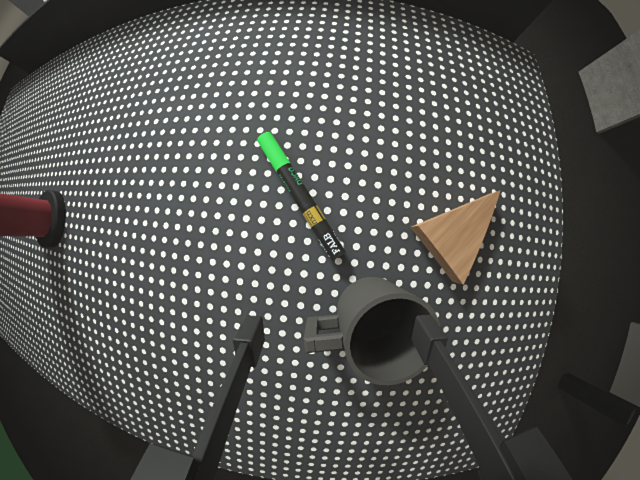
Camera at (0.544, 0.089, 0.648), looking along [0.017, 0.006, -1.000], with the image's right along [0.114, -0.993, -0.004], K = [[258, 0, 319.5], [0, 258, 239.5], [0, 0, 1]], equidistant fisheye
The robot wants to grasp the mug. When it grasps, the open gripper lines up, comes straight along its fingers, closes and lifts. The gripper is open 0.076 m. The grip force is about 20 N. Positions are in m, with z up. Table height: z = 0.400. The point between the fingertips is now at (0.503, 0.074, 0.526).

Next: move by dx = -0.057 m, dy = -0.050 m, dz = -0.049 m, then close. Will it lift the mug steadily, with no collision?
No

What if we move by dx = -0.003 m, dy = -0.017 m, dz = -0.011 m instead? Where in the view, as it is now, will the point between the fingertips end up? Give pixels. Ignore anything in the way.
(368, 331)

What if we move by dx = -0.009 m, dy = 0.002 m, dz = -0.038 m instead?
(331, 323)
